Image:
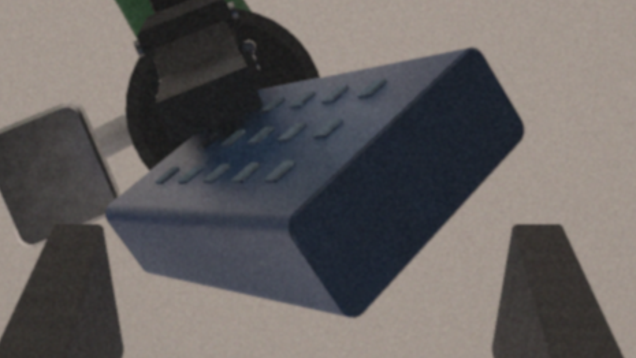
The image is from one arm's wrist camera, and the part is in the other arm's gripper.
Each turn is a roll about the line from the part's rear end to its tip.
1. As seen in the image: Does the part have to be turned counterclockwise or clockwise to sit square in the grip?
Clockwise
